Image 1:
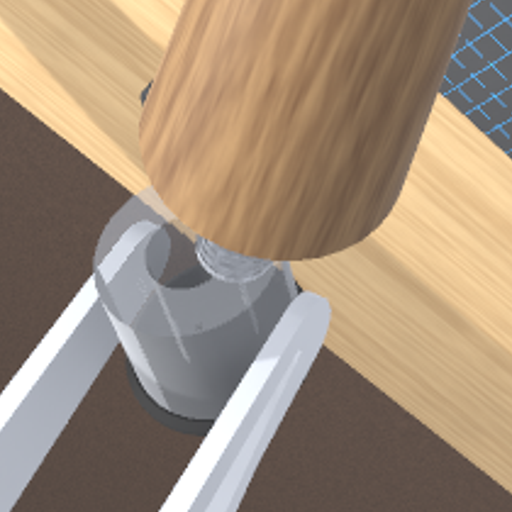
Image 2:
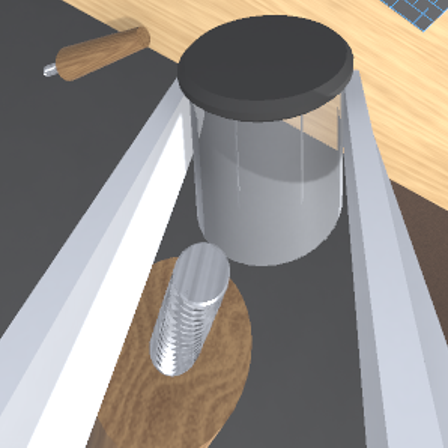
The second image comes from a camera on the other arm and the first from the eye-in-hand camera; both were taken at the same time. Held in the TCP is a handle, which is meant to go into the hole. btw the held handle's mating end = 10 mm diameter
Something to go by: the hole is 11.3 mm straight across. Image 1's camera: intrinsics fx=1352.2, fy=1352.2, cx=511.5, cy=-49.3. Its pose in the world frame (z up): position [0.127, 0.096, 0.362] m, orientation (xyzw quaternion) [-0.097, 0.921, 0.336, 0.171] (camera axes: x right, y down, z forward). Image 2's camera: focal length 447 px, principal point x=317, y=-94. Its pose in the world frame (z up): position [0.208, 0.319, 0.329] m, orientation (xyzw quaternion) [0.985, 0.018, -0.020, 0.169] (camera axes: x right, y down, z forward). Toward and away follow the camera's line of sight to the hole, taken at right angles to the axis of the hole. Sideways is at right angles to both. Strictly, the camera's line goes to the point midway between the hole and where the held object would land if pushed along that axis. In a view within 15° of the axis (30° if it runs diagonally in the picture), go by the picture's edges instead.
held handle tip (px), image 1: x=235, y=248
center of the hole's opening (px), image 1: x=187, y=250
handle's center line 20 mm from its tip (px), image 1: x=270, y=157
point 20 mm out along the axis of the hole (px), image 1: x=156, y=164
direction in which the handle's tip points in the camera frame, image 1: [-0.33, 0.66, 0.67]
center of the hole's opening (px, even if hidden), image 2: x=270, y=195
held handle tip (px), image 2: x=202, y=271
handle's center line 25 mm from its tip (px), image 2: x=174, y=348
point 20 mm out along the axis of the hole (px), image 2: x=273, y=287
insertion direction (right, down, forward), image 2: [0.00, -0.98, -0.21]
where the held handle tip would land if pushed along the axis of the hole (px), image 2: x=198, y=208
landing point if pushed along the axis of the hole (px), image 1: x=252, y=301
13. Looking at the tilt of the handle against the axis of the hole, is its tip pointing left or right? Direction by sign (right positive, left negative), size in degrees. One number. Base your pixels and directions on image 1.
-19
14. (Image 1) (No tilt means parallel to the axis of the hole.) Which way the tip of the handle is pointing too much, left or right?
It points too much to the left.
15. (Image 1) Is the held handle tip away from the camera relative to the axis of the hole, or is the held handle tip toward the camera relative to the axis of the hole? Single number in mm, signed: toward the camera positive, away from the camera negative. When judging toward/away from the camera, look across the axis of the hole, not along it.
11
